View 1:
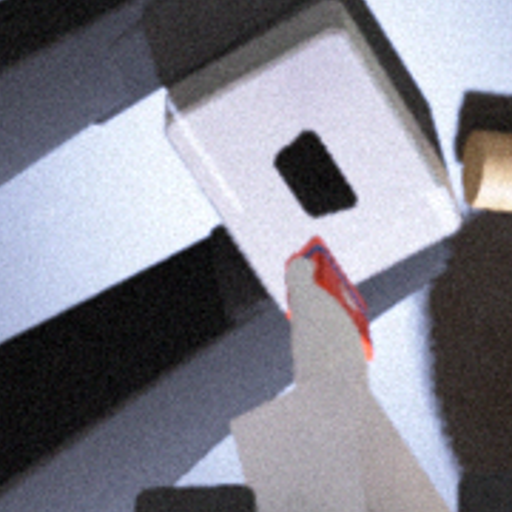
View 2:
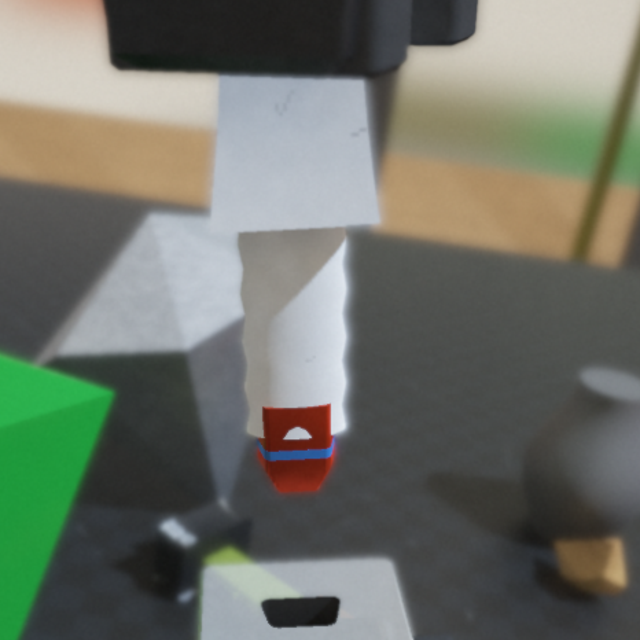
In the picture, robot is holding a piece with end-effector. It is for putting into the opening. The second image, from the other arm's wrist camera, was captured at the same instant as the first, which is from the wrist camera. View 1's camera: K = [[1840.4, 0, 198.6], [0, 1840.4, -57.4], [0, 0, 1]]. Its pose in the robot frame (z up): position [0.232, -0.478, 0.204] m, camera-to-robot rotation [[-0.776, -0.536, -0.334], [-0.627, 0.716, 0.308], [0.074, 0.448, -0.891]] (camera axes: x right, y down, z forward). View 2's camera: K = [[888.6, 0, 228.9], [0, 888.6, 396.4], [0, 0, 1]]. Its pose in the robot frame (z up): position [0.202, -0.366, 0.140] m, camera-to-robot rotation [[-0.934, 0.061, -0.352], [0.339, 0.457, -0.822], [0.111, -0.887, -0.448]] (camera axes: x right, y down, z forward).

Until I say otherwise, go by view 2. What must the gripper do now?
It's lined up and straight, so guide it straight in.
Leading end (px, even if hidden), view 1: (321, 266)
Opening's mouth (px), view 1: (313, 177)
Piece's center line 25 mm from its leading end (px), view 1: (344, 472)
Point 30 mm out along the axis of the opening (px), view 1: (337, 383)
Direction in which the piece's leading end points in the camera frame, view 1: [0.01, -0.32, 0.95]
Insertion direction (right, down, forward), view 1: [0.01, -0.32, 0.95]
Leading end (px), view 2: (297, 485)
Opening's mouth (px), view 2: (301, 611)
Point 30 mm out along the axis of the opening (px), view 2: (294, 326)
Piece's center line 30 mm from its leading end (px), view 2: (289, 146)
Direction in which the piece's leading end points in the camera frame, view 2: [0.05, 0.89, 0.45]
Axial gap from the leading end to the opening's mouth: 14.6 mm
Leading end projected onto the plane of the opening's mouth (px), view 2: (300, 612)
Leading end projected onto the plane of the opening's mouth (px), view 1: (311, 177)
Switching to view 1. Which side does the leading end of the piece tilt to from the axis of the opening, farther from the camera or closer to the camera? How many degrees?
0.0°
